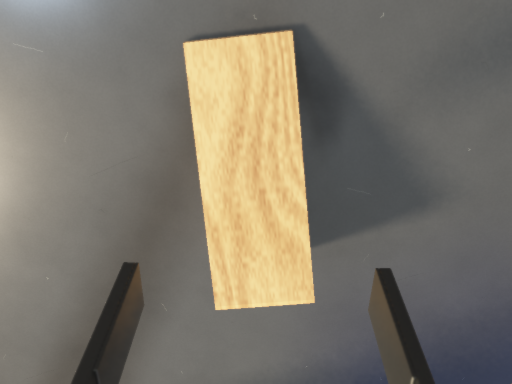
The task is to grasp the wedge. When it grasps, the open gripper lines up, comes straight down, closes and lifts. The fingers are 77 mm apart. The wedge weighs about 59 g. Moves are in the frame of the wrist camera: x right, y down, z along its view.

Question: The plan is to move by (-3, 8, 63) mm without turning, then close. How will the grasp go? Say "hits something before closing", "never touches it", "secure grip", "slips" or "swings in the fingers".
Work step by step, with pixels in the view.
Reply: Open fingertips: (168, 274) and (331, 277)
Their height above the table: 20 mm
Way in: clear.
The fingers overlap it by 19 mm from their tips.
Width at the pads: 43 mm
Once gripped, the pads press on it head-on.
Weight: about 59 g
Center of mass: (256, 201), 36 mm horizontally from the middle of where it's gripped
The pads can hold that.
Answer: secure grip

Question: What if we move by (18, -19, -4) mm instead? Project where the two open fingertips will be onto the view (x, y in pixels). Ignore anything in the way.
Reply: (194, 227) and (430, 233)

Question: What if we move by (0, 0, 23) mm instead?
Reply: (156, 272) and (356, 276)

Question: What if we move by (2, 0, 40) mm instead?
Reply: (170, 265) and (352, 269)

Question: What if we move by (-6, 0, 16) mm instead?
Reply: (137, 275) and (345, 280)
